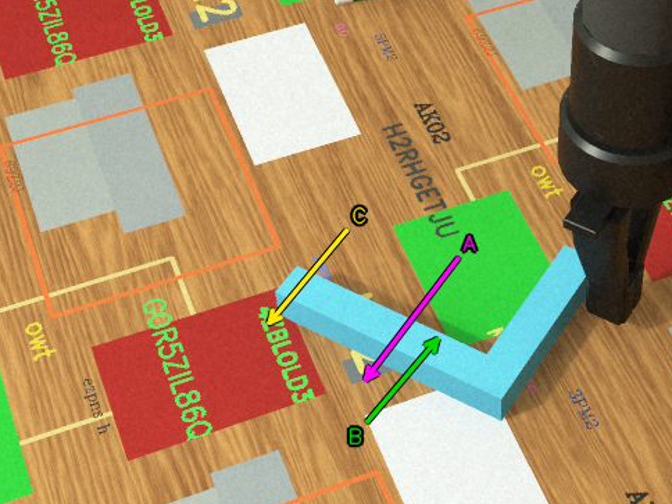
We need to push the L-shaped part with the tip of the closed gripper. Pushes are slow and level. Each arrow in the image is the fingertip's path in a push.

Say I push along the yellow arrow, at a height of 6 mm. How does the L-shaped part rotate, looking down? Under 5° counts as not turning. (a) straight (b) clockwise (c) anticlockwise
c
